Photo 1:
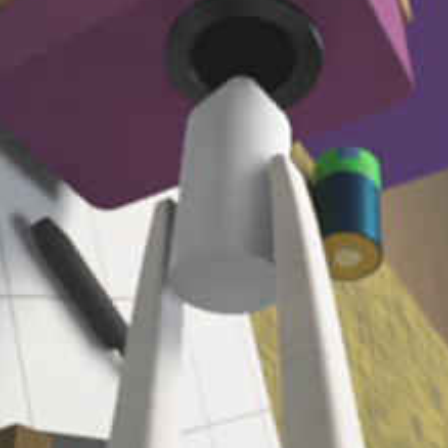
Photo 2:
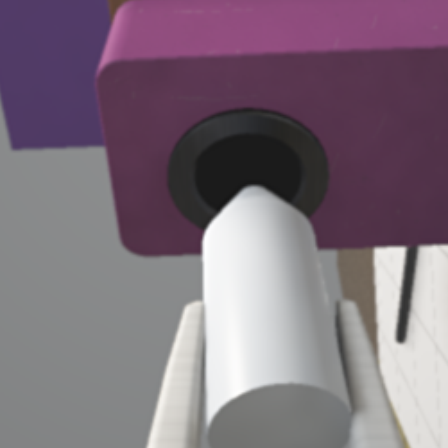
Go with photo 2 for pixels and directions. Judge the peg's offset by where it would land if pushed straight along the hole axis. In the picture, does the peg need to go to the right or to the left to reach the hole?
It needs to go to the left.

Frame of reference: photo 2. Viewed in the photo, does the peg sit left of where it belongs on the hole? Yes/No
No

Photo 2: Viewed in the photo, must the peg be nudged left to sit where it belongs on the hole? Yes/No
Yes

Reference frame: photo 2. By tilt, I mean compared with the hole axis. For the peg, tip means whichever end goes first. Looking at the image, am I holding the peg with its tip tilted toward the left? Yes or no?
Yes

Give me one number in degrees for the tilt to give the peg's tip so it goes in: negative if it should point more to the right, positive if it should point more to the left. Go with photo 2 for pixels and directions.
-2.7°

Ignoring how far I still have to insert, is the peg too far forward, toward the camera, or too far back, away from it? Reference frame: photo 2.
It's too far forward.

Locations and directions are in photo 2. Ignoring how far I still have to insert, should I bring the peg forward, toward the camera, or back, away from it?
I should bring it back.

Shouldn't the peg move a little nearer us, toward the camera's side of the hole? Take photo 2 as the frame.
No
